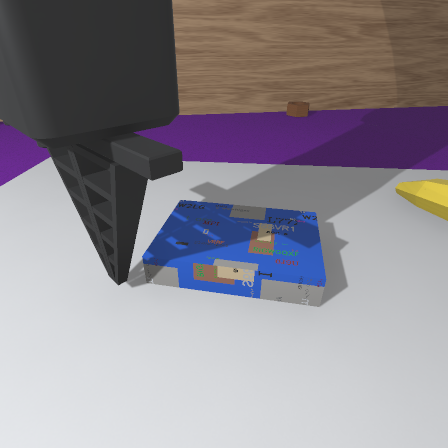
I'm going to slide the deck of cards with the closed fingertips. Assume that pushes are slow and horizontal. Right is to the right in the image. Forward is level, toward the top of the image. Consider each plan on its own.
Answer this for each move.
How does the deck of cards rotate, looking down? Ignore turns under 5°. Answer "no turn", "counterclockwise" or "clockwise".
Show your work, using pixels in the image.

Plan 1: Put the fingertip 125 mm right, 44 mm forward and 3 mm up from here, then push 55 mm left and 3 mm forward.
Center of mass: [238, 244]
Path: [350, 225] to [257, 222]
Looking along the push, its line passes 23 mm right of the center of mass.
Pushing on the right turns it counterclockwise.
Answer: counterclockwise

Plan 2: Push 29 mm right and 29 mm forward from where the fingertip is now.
Center of mass: [238, 244]
Path: [117, 278] to [186, 243]
Looking along the push, its line passes 24 mm left of the center of mass.
Pushing on the left turns it clockwise.
Answer: clockwise

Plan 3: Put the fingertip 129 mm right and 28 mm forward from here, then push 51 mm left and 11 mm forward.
Center of mass: [238, 244]
Path: [366, 246] to [270, 234]
Looking along the push, its line passes 18 mm right of the center of mass.
Pushing on the right turns it counterclockwise.
Answer: counterclockwise

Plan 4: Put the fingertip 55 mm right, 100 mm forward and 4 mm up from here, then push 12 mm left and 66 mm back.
Center of mass: [238, 244]
Path: [230, 183] to [211, 232]
Looking along the push, its line passes 16 mm right of the center of mass.
Pushing on the right turns it counterclockwise.
Answer: counterclockwise

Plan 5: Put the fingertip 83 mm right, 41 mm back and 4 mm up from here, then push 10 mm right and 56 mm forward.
Center of mass: [238, 244]
Path: [318, 349] to [309, 252]
Looking along the push, its line passes 37 mm right of the center of mass.
Pushing on the right turns it counterclockwise.
Answer: counterclockwise

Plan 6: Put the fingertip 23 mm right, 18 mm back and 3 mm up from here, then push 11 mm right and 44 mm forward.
Center of mass: [238, 244]
Path: [160, 302] to [194, 241]
Looking along the push, its line passes 24 mm left of the center of mass.
Pushing on the left turns it clockwise.
Answer: clockwise
